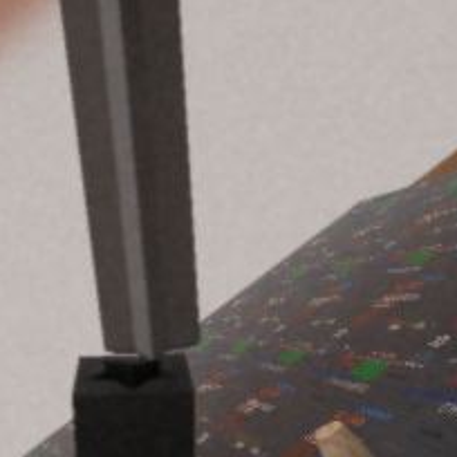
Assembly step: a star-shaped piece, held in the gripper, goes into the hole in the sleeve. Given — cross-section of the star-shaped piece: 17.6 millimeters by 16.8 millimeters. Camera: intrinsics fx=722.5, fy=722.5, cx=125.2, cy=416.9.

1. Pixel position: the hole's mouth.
(132, 372)

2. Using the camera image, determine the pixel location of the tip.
(152, 345)

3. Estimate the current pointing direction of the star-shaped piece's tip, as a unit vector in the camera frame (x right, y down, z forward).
[0.11, 0.88, 0.46]

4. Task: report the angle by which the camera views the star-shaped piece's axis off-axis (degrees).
68.2

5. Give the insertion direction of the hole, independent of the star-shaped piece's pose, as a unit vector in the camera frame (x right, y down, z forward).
[0.03, 0.92, 0.38]

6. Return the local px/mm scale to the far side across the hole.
1.8

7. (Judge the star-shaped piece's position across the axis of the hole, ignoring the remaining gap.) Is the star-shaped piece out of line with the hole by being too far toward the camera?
No

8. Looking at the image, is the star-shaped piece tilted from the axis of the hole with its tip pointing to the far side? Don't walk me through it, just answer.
Yes

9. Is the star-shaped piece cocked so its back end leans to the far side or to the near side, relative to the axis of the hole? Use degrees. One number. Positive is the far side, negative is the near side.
-4.9

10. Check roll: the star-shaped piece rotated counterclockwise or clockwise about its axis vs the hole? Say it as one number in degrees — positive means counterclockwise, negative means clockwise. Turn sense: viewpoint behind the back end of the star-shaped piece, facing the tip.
-1.7

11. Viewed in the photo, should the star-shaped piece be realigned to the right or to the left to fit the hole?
Left

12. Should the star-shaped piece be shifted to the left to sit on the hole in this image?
Yes

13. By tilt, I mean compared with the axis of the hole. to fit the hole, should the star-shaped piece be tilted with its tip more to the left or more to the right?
left
